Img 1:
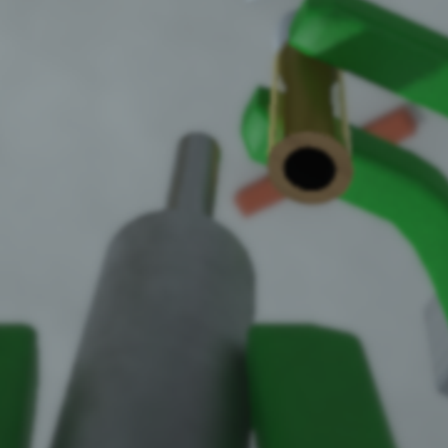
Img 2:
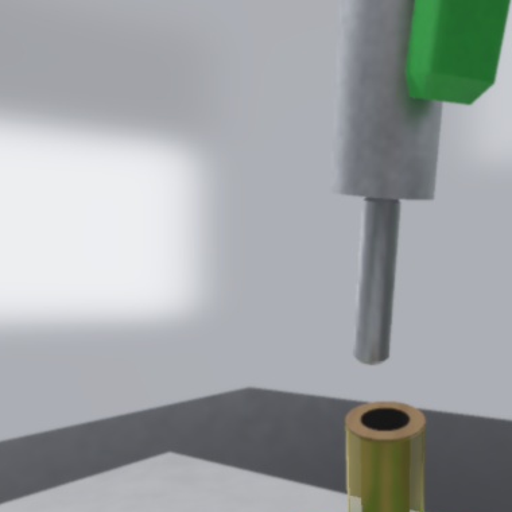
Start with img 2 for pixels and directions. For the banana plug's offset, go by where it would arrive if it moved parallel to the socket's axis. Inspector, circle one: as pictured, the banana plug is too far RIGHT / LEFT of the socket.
Left

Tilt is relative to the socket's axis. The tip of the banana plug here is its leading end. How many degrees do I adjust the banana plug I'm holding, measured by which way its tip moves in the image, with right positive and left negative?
4°

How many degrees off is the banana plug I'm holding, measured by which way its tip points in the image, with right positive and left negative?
-4°

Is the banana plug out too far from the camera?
Yes

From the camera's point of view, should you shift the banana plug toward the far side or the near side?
The near side
